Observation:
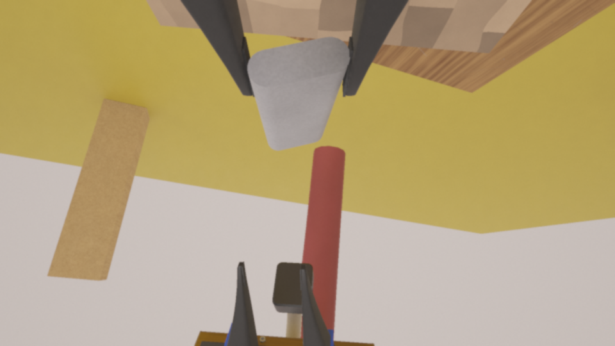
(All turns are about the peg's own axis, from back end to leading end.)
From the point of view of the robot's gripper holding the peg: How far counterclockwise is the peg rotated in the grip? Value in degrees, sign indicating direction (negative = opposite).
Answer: 14
